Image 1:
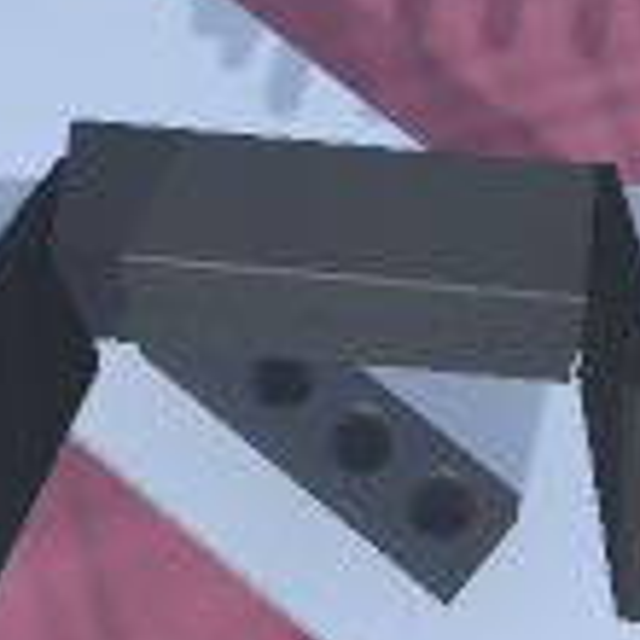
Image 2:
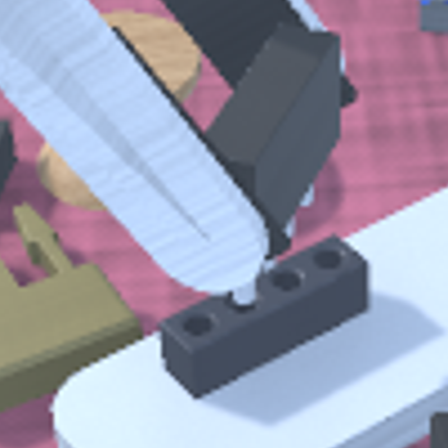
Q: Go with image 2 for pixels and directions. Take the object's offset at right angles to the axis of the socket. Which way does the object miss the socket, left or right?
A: right
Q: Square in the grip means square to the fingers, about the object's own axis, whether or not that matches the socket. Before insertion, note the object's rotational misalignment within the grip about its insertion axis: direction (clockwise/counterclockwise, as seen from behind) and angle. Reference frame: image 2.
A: Clockwise, 5°
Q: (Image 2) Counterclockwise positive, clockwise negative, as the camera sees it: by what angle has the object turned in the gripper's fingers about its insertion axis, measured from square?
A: -5°
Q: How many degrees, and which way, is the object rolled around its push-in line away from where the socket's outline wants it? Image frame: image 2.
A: 34° counterclockwise.
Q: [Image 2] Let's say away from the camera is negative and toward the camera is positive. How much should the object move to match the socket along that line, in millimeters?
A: -2.6 mm
